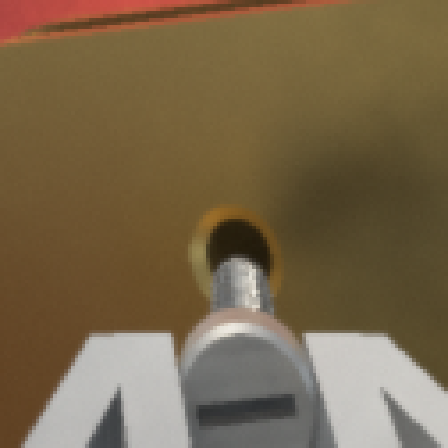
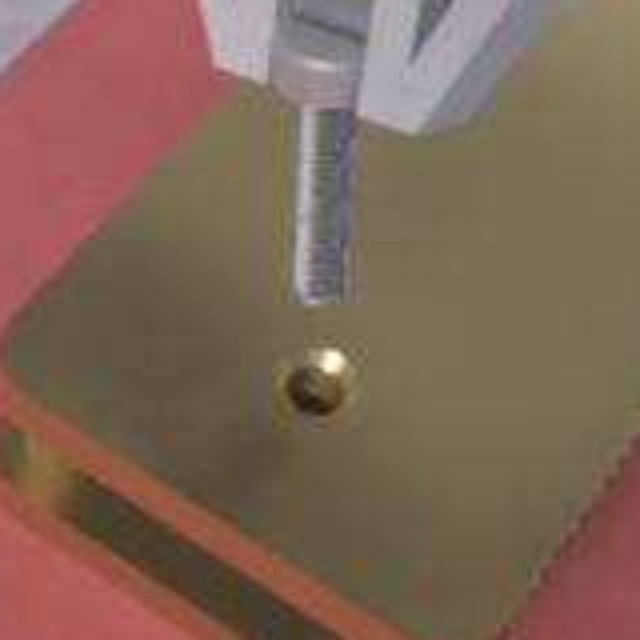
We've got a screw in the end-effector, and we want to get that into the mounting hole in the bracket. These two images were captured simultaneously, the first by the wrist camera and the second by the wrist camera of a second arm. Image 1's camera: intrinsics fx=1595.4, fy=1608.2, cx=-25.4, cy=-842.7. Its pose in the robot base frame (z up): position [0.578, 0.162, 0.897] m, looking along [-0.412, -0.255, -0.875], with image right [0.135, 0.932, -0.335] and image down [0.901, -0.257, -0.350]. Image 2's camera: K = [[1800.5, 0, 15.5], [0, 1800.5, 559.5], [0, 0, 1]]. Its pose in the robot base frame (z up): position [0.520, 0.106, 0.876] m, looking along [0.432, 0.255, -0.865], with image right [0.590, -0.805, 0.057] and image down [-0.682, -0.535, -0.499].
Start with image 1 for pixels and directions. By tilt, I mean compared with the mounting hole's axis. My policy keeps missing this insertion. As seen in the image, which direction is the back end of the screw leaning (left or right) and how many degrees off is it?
Right, 11 degrees
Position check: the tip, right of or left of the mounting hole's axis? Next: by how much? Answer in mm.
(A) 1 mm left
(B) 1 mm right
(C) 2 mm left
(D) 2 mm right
D
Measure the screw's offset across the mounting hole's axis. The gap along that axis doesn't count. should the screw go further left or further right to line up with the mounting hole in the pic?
further left
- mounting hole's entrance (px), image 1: (236, 260)
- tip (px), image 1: (241, 293)
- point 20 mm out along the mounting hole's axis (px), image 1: (173, 343)
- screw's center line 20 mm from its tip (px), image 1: (246, 397)
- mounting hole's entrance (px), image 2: (318, 383)
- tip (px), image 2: (317, 286)
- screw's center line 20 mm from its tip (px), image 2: (331, 57)
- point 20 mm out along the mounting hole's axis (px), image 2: (378, 211)
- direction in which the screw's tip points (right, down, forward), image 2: [0.09, 0.61, 0.79]
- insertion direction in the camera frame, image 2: [-0.06, 0.50, 0.86]
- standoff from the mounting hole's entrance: 10 mm
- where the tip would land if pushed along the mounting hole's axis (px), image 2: (291, 369)
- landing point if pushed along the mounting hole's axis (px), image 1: (268, 254)
